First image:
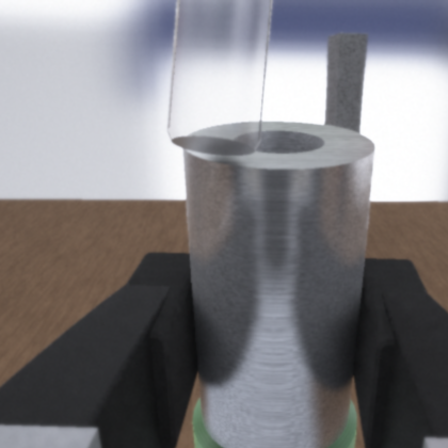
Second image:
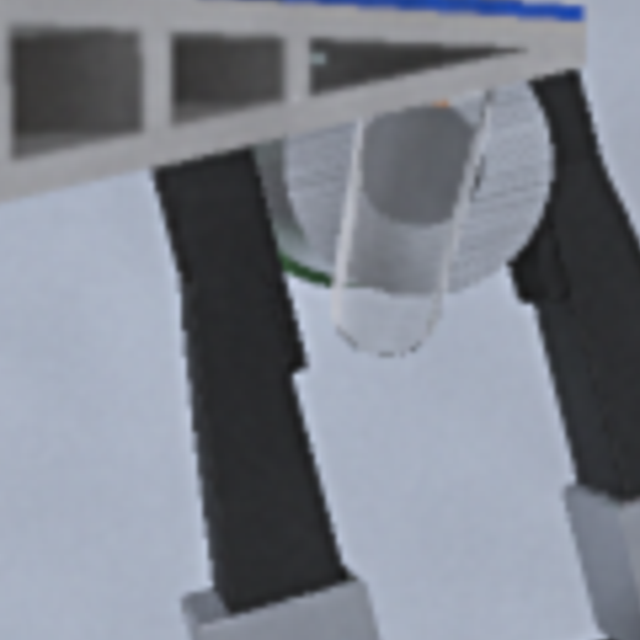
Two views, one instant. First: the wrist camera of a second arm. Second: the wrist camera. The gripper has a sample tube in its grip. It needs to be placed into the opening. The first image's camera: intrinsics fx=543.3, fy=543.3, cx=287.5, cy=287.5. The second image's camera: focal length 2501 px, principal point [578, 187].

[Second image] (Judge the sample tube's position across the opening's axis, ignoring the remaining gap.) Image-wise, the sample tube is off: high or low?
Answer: Low

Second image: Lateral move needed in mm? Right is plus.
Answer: 3.7 mm

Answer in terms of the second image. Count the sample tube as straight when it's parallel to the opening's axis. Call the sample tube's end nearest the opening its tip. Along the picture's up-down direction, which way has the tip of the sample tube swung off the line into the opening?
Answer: Downward

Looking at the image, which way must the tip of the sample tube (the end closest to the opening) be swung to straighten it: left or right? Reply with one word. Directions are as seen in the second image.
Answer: left

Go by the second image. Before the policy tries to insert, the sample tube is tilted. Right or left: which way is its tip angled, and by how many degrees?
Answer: Right, 3 degrees
